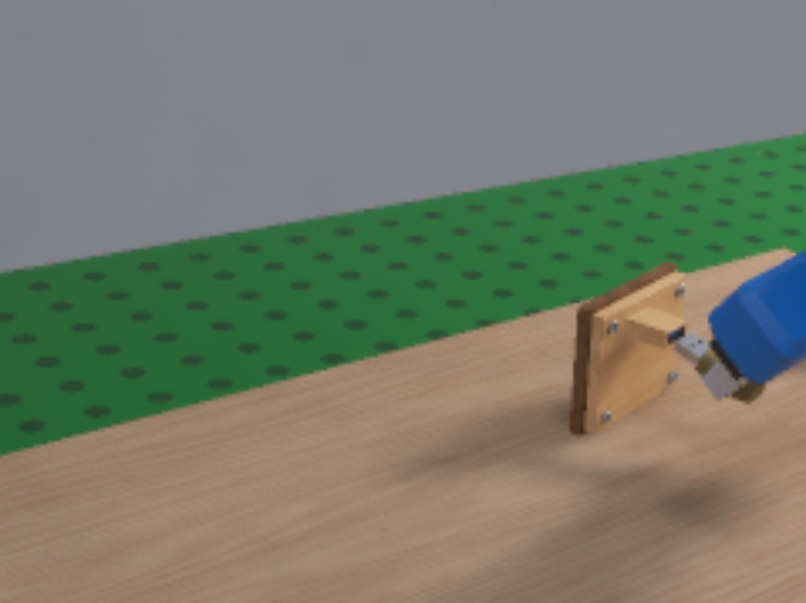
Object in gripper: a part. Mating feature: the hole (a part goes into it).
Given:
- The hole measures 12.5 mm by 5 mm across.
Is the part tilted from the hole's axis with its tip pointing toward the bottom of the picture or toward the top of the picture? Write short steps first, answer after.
Tip at (682, 340)
30 mm back along its center line: (744, 384)
If it were straight, that would be at (751, 362)
The difference has a component of 22.9 px toward the bottom of the picture
At about 2.67 px/mm, that's 22.9 / 2.67 = 8.6 mm
Its back end leans asin(8.6 / 30) = 17° that way, so its tip points toward the top of the picture
=> up
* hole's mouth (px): (676, 334)
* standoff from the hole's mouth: 3.2 mm
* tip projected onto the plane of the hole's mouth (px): (675, 337)
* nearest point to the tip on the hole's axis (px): (683, 337)
